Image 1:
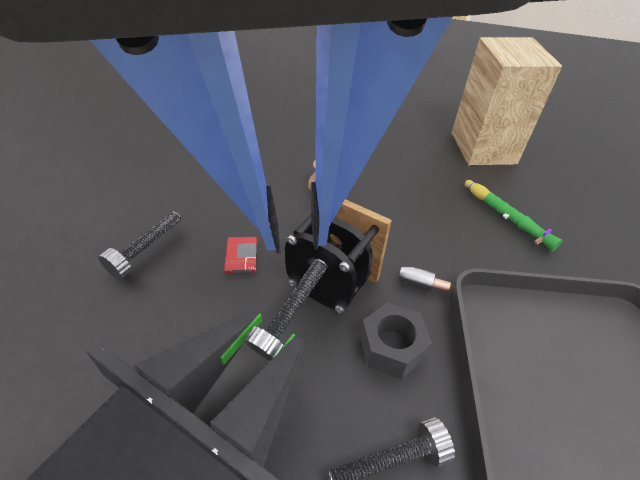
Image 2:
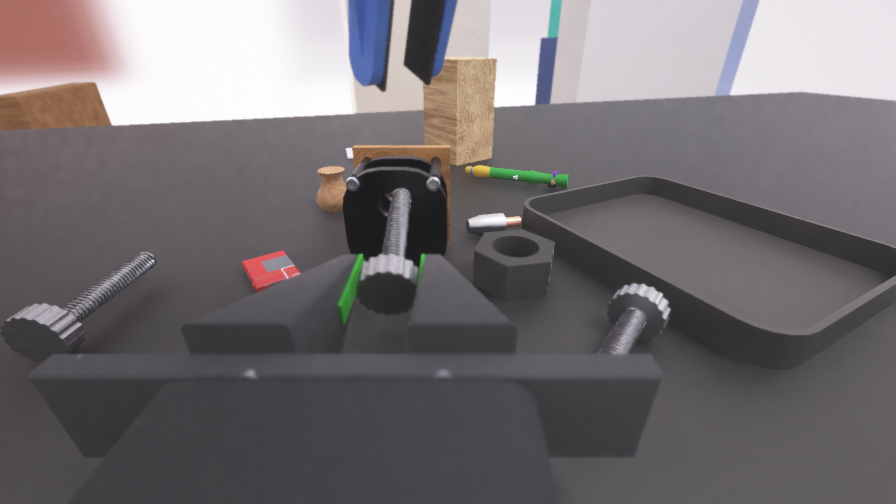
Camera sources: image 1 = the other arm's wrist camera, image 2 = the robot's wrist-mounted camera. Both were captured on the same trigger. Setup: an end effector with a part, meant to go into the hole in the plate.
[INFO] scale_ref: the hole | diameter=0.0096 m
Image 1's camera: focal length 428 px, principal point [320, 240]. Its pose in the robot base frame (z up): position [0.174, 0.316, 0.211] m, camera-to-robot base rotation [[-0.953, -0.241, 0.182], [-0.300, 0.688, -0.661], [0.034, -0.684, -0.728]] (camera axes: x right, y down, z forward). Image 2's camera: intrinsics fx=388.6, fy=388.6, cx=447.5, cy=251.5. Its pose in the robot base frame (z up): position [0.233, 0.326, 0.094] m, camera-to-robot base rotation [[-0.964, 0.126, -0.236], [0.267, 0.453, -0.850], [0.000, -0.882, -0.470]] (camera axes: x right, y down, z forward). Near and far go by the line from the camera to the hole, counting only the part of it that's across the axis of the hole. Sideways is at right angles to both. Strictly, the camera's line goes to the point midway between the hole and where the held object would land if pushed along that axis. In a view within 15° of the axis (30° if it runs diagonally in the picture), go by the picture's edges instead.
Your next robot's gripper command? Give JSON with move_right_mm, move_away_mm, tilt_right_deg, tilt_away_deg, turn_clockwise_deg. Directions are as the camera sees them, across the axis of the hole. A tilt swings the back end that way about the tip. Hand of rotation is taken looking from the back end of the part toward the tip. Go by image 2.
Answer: {"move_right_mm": -2.9, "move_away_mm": 5.7, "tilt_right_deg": -5, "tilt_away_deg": -11, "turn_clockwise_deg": 0}
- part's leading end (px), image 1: [321, 263]
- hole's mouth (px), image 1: [315, 262]
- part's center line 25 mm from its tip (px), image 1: [294, 301]
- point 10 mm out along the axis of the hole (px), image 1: [304, 274]
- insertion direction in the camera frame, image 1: [0.54, -0.60, 0.59]
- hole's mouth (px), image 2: [391, 204]
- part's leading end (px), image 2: [401, 196]
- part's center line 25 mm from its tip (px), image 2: [396, 234]
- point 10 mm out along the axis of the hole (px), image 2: [388, 213]
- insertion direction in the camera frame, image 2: [0.00, -0.47, 0.88]
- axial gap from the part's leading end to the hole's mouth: 2 mm
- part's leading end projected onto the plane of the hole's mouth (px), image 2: [402, 194]
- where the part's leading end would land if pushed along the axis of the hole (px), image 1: [323, 261]
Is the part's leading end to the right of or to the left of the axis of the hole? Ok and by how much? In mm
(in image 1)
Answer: 3 mm right
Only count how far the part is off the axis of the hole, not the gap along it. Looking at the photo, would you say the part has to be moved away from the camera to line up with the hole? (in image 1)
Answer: Yes
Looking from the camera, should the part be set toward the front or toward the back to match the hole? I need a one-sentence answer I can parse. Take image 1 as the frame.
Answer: It should be set toward the back.
